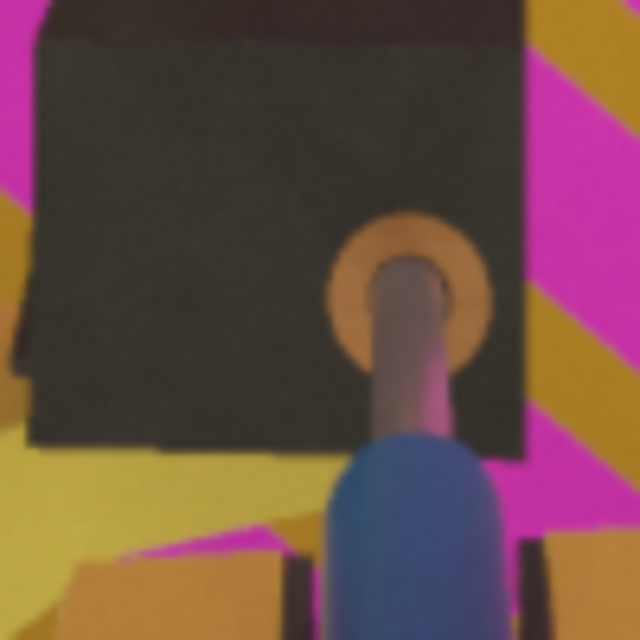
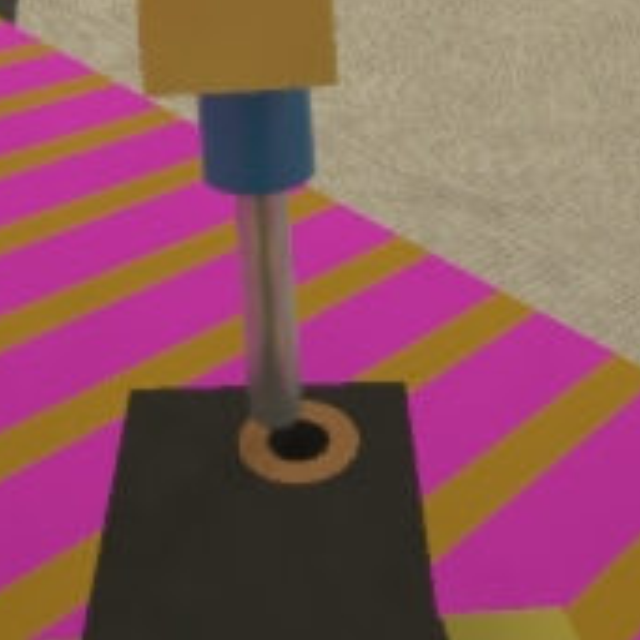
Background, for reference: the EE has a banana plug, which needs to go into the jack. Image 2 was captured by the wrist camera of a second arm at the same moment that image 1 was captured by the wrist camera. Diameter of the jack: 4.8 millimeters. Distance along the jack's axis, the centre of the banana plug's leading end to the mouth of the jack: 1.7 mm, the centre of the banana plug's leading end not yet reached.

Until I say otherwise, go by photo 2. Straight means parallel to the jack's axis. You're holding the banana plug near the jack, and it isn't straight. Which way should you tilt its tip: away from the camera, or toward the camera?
away
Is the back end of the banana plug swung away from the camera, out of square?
Yes
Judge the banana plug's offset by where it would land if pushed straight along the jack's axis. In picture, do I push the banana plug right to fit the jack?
Yes
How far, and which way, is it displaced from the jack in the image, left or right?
1.5 mm left
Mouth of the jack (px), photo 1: [409, 298]
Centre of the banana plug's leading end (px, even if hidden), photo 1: [406, 289]
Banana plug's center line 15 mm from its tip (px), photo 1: [412, 482]
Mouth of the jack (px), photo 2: [298, 440]
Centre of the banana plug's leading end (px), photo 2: [276, 419]
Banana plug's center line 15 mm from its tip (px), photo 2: [261, 212]
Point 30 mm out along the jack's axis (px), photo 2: [272, 40]
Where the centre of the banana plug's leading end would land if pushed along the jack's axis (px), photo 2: [278, 441]
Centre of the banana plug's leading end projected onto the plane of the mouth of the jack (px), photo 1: [408, 269]
